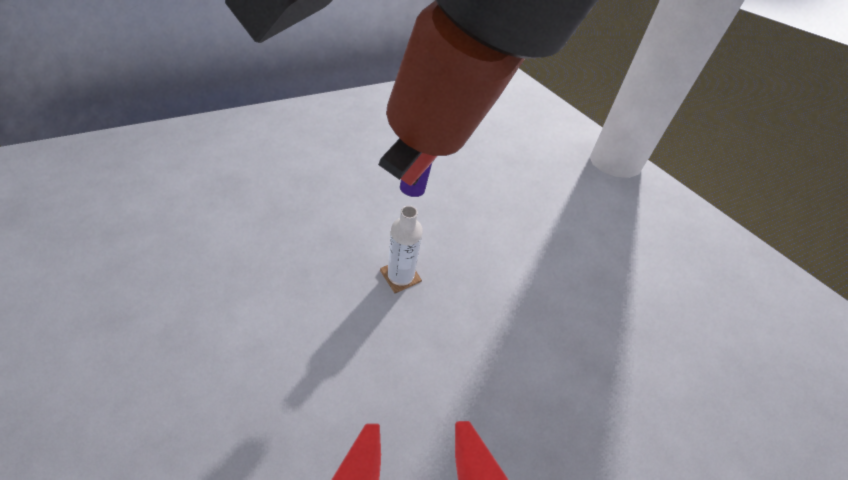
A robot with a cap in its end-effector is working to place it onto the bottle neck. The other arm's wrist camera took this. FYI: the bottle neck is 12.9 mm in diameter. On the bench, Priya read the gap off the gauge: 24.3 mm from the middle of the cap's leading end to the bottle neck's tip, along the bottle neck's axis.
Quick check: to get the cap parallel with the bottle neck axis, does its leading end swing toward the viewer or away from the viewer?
Away
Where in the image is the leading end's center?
(412,188)
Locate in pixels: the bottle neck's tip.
(409,211)
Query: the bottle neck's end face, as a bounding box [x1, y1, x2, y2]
[400, 205, 417, 218]
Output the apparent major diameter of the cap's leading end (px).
26
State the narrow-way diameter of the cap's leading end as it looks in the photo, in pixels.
16
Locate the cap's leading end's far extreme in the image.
(413,181)
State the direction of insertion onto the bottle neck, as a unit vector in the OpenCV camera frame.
[-0.11, 0.57, 0.81]
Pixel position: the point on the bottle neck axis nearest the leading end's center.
(412,189)
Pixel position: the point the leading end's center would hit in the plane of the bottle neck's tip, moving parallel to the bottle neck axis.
(409,211)
